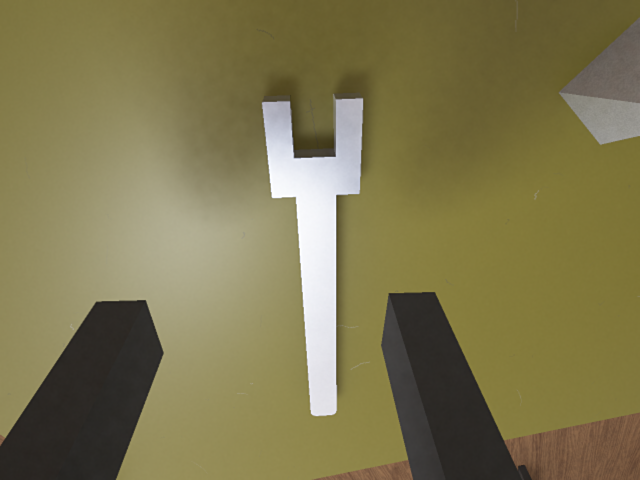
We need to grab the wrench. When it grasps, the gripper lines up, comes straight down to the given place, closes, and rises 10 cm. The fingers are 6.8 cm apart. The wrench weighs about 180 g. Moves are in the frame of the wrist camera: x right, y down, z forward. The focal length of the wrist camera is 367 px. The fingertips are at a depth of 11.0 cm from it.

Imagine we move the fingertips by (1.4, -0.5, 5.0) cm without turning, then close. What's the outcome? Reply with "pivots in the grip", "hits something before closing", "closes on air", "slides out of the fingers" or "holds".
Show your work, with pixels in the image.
Open fingertips: (240, 288) and (396, 284)
Their height above the table: 0.5 cm
Way in: clear.
The fingers overlap it by 0.3 cm from their tips.
Width at the pads: 1.4 cm
Once gripped, the pads press on it head-on.
Weight: about 180 g
Center of mass: (318, 283), 0.0 cm horizontally from the middle of where it's gripped
The pads can hold that.
Answer: holds

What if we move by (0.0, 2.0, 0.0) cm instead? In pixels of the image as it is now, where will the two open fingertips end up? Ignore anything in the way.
(156, 393) and (384, 384)
